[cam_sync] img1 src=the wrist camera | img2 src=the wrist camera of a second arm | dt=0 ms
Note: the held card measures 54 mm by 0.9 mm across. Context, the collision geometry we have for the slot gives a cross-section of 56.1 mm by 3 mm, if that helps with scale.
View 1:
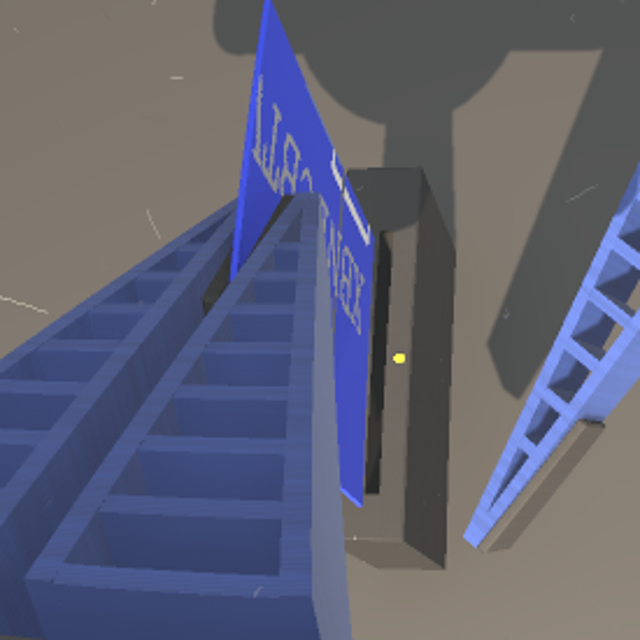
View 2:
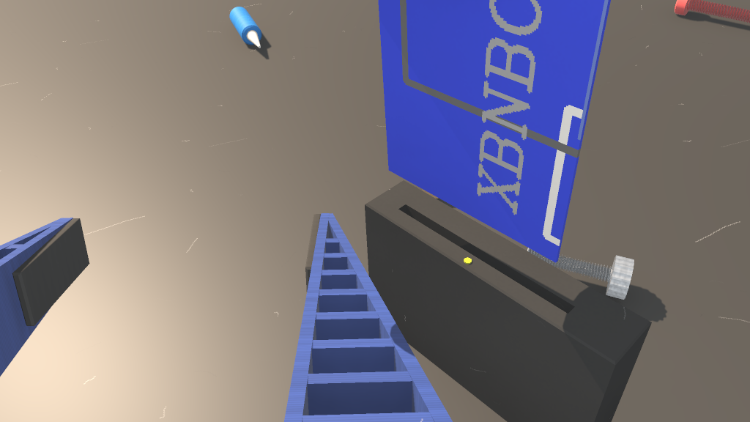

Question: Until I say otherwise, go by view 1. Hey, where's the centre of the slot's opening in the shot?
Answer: x=378, y=358
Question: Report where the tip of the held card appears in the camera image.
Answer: x=365, y=367
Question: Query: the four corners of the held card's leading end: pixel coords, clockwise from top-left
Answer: x=369, y=244, x=374, y=244, x=363, y=498, x=358, y=498
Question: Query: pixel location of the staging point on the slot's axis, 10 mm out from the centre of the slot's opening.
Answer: x=367, y=343
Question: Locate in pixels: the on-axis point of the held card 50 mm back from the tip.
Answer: x=306, y=276
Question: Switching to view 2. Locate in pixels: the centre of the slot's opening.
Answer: x=478, y=253
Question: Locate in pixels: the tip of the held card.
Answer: x=464, y=211
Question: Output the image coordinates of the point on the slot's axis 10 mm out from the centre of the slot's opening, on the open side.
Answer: x=481, y=224
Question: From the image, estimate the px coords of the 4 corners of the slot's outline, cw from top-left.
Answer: x=398, y=209, x=405, y=204, x=575, y=306, x=568, y=313
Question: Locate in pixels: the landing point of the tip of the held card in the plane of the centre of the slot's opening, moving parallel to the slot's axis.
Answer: x=462, y=244
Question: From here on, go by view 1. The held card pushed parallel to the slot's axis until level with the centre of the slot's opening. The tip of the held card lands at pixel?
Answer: x=378, y=383
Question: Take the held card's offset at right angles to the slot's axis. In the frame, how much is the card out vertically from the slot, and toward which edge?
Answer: 5 mm, toward the bottom edge
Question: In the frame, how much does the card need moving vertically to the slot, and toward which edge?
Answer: 5 mm, toward the top edge
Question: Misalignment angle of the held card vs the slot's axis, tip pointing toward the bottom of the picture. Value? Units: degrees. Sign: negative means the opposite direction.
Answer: 0
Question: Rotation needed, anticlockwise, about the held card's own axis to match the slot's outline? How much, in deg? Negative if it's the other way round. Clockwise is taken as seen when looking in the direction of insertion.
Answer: -1
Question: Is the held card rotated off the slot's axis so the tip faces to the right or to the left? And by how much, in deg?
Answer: left, 2°
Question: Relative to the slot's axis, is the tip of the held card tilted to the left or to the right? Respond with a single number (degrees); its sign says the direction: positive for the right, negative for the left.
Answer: -2
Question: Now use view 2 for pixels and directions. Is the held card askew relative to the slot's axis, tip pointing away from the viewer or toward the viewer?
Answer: away
